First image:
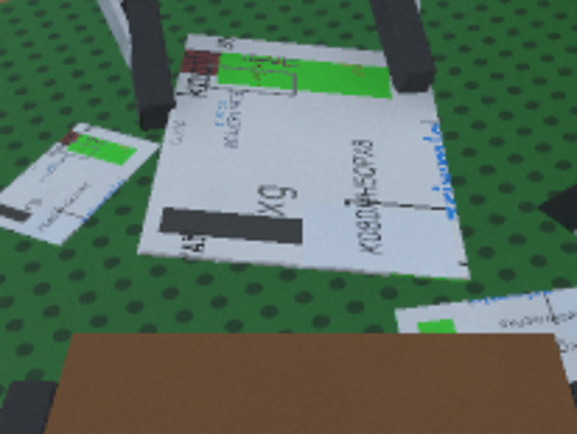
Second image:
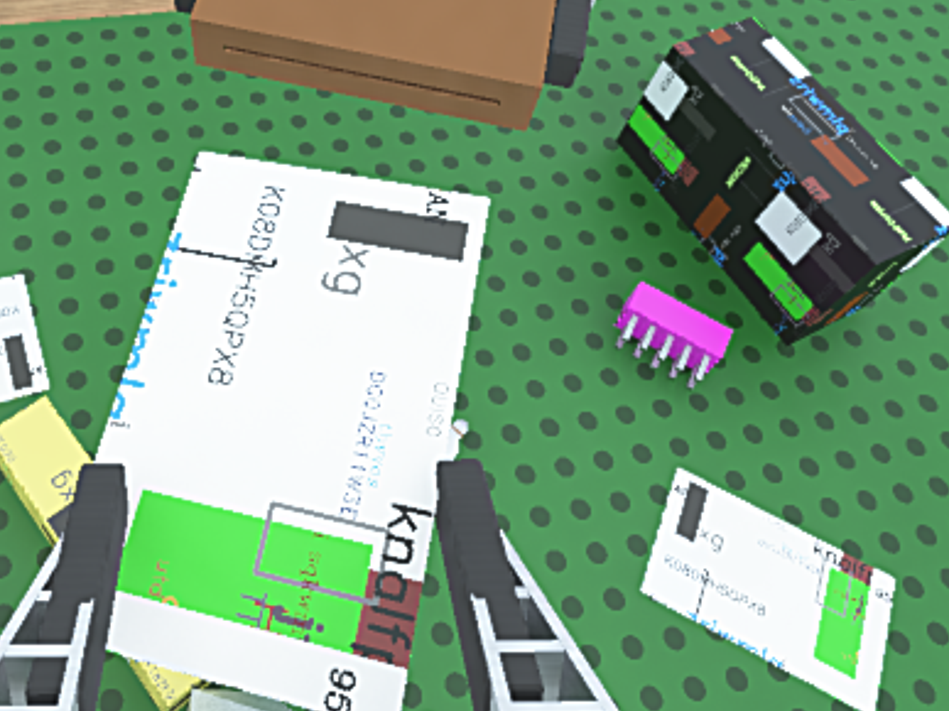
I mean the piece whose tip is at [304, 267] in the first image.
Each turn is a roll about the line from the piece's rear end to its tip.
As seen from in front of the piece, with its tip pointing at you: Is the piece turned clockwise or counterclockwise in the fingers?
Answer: Clockwise
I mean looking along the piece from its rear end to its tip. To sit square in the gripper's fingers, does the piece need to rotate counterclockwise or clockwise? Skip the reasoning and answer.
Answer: Clockwise
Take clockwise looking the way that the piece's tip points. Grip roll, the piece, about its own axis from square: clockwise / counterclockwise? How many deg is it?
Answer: Counterclockwise, 6°
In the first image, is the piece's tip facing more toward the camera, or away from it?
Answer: Toward
